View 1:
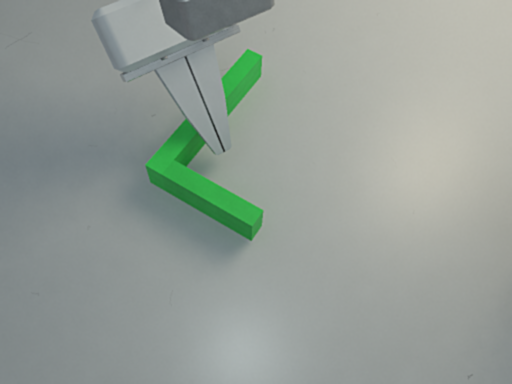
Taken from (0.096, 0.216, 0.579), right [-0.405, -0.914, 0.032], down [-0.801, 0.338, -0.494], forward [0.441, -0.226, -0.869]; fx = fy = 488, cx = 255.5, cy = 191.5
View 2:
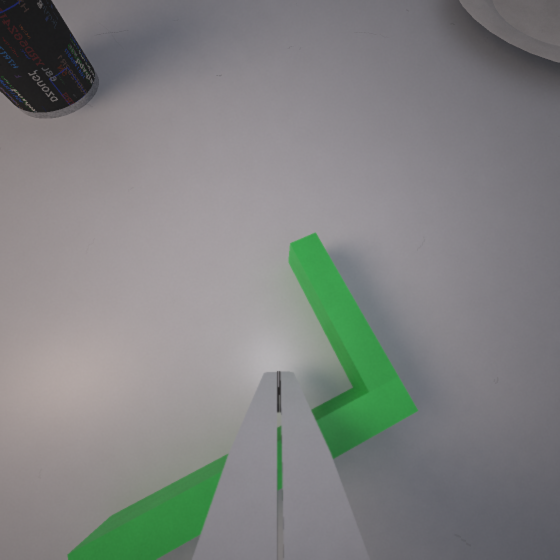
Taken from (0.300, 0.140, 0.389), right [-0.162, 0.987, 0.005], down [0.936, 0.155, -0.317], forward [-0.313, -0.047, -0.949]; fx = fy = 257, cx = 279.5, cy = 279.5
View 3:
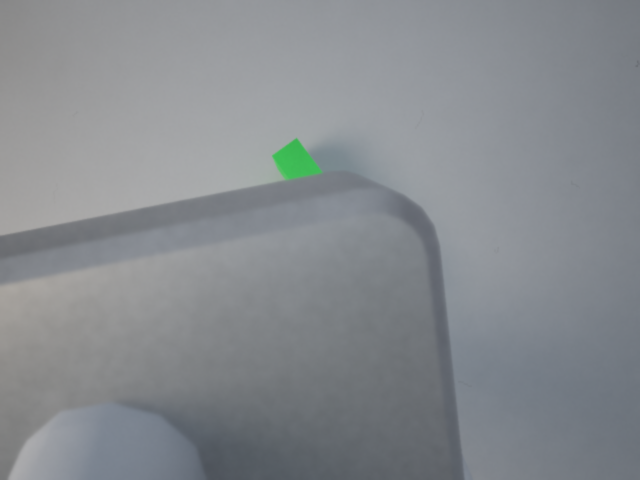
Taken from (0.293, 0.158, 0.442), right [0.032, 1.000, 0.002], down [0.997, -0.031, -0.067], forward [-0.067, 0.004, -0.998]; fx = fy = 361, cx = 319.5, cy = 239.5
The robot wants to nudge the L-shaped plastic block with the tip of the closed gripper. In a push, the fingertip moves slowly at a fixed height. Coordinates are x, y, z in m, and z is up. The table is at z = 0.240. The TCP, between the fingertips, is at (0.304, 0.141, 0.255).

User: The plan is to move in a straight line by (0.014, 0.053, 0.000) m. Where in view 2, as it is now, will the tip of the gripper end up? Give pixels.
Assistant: (387, 427)

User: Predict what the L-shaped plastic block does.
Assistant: It slides, and turns clockwise by about 15° (seen from above).
